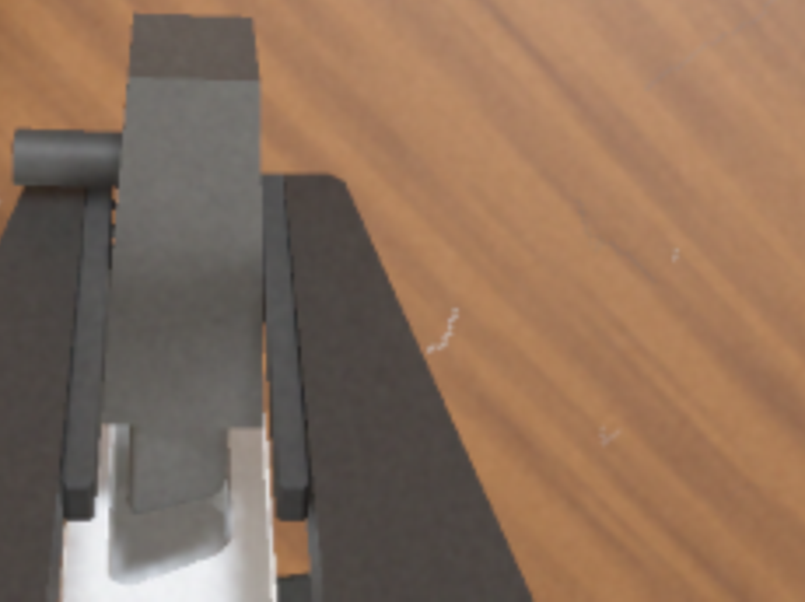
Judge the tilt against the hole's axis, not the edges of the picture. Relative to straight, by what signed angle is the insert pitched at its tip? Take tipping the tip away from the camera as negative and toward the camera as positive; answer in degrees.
+11°
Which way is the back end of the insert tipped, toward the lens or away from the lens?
Away from the lens
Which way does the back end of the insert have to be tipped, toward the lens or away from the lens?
Toward the lens
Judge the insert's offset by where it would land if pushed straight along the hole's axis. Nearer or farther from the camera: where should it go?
nearer
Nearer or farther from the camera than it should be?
farther
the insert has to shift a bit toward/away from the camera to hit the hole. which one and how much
toward, 1.3 mm
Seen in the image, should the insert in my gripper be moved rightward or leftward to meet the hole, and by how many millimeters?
Leftward, 0.7 mm
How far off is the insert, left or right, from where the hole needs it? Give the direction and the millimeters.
0.7 mm right
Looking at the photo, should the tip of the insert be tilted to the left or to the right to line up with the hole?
To the right.
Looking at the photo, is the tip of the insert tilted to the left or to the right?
To the left.
